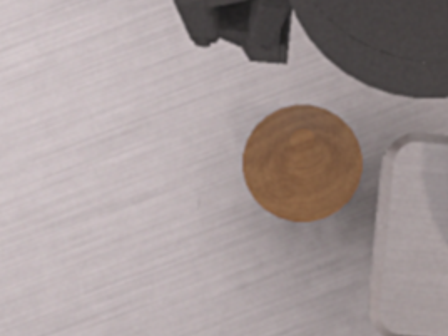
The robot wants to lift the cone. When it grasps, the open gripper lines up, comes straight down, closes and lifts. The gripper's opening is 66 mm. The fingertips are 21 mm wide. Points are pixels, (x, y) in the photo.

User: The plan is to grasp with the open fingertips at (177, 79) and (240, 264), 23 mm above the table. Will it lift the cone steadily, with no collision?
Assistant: No
